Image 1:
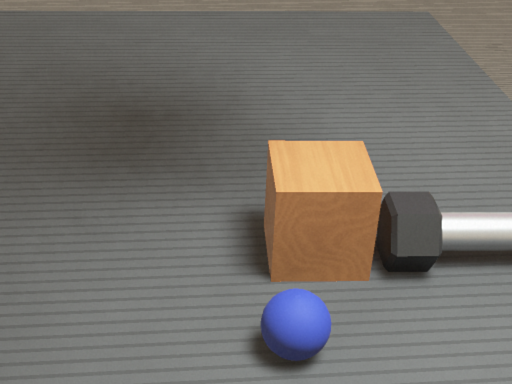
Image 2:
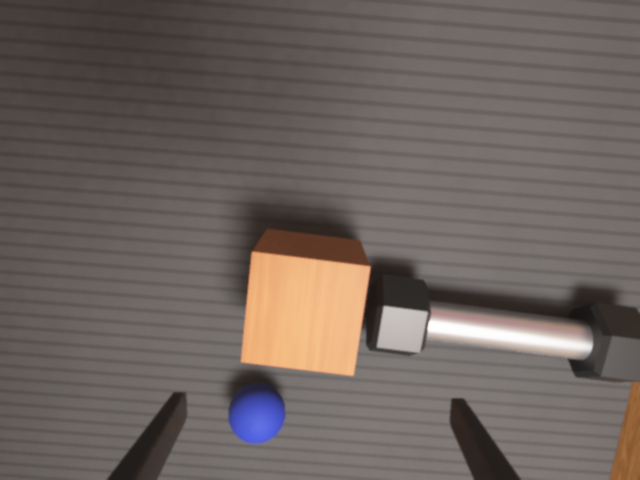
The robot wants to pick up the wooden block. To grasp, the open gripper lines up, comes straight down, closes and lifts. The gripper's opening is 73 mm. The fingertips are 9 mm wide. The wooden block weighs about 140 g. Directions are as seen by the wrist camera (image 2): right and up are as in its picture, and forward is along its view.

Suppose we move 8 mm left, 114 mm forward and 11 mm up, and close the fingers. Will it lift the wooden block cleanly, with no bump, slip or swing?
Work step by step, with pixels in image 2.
Open fingertips: (234, 306) and (373, 309)
Their height above the table: 61 mm
Way in: clear.
The fingers overlap it by 3 mm from their tips.
Width at the pads: 60 mm
Once gripped, the pads press on it about 5° from head-on.
Weight: about 140 g
Center of mass: (306, 295), 3 mm horizontally from the middle of where it's gripped
The pads can hold that.
Answer: Yes.

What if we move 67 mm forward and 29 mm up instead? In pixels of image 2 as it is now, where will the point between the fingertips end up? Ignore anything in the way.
(318, 281)

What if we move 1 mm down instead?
(318, 410)

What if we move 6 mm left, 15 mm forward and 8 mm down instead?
(300, 415)

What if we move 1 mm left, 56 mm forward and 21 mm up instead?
(315, 304)

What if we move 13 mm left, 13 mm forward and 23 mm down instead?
(274, 467)

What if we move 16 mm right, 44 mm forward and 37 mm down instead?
(361, 463)

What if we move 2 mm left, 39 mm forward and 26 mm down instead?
(312, 440)
